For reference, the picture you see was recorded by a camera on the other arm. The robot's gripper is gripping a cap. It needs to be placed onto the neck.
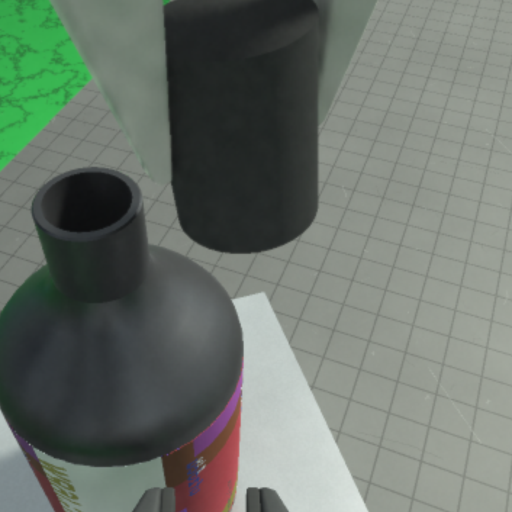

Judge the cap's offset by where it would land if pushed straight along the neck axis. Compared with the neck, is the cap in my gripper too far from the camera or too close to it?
It's too close to the camera.
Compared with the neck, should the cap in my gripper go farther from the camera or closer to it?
It should go farther from the camera.
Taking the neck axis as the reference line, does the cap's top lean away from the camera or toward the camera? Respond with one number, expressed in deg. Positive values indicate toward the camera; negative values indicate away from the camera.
-4
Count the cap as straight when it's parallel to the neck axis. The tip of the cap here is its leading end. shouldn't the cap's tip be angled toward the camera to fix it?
no
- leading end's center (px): [247, 207]
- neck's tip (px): [86, 200]
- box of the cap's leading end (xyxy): [178, 166, 318, 255]
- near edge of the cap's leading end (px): [257, 253]
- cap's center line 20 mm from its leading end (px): [235, 93]
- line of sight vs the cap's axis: 52°
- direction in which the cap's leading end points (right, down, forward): [0.12, 0.68, 0.72]
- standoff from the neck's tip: 3 mm
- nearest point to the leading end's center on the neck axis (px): [83, 185]
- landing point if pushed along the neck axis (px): [246, 222]
